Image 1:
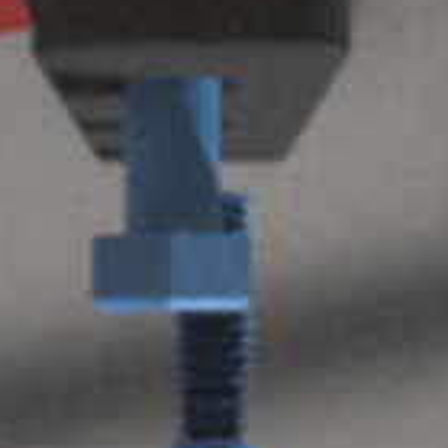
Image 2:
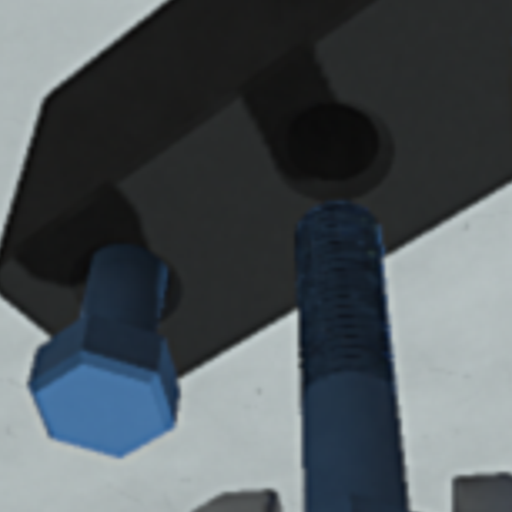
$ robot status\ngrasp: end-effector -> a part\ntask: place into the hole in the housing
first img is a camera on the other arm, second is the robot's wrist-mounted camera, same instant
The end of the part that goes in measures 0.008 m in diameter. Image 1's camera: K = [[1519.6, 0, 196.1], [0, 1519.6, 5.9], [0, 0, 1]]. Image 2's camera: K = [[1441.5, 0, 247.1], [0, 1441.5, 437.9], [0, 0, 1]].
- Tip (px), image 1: (212, 197)
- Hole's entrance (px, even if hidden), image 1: (175, 126)
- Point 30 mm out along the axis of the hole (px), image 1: (175, 440)
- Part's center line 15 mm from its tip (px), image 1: (212, 351)
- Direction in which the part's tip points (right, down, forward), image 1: [0.01, -0.96, 0.29]
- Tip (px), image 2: (337, 234)
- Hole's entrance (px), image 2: (332, 151)
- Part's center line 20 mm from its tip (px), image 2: (347, 377)
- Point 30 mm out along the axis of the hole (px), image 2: (318, 380)
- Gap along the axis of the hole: 6.8 mm
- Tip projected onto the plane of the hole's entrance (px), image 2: (339, 188)
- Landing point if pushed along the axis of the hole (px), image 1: (212, 129)

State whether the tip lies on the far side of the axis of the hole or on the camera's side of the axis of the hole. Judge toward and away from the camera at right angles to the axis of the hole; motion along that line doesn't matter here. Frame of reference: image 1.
Far side

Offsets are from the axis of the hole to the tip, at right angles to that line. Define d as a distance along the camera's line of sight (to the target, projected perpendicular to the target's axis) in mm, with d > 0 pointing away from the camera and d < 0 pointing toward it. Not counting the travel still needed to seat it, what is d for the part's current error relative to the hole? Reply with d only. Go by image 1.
2.0

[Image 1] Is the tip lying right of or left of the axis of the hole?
Right

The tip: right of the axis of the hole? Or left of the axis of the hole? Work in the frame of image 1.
Right

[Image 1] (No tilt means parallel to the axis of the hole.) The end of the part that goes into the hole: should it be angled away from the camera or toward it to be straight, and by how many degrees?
Toward the camera, 6°

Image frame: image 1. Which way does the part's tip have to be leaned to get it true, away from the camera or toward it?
Toward
